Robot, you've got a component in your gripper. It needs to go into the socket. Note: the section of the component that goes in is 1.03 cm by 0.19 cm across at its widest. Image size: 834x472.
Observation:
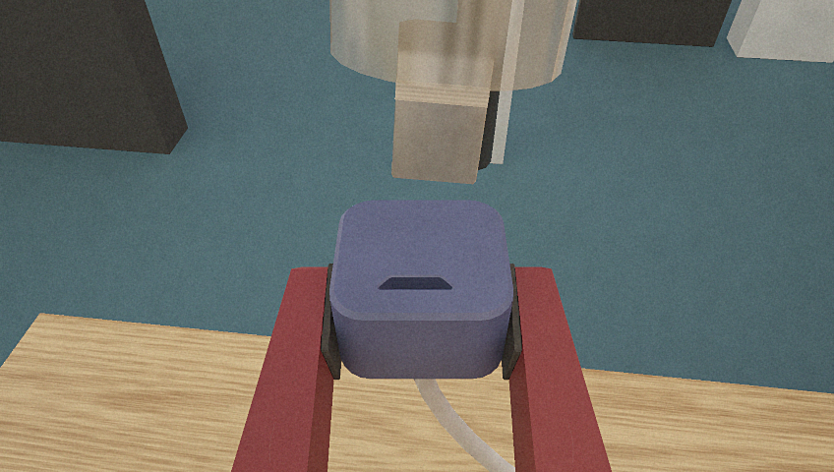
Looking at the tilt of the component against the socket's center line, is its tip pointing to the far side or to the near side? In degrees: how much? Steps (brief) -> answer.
Tip at (433, 177)
20 mm back along its center line: (450, 6)
If it were straight, that would be at (436, 18)
The difference has a component of 15.4 px to the far side
At about 4.37 px/mm, that's 15.4 / 4.37 = 3.5 mm
Its back end leans asin(3.5 / 20) = 10° that way, so its tip points to the near side
So: Near side, 10 degrees
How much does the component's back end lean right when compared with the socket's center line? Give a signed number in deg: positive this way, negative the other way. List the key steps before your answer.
Tip at (433, 177)
20 mm back along its center line: (450, 6)
If it were straight, that would be at (436, 18)
The difference has a component of 14.9 px right
At about 9.97 px/mm, that's 14.9 / 9.97 = 1.5 mm
Its back end leans asin(1.5 / 20) = 4° that way, so its tip points left
So: 4
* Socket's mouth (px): (415, 282)
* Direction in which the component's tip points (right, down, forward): [-0.08, 0.81, 0.58]
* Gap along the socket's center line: 20.0 mm
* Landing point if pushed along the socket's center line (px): (431, 282)
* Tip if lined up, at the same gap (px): (414, 177)
